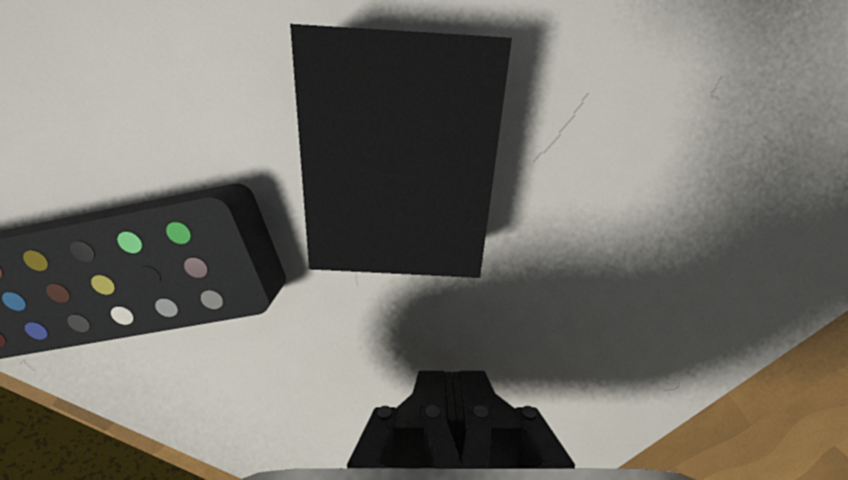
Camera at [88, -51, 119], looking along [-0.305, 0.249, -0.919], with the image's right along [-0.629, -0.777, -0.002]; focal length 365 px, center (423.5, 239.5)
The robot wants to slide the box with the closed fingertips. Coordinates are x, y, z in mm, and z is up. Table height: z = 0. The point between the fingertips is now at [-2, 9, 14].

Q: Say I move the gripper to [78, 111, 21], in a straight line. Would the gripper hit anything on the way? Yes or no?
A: No

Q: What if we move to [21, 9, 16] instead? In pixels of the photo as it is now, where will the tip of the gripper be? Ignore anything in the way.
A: [412, 357]

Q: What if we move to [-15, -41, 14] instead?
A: [586, 347]

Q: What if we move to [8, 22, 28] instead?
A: [405, 423]

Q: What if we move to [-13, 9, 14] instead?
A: [467, 408]

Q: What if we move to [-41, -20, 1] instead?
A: [561, 390]
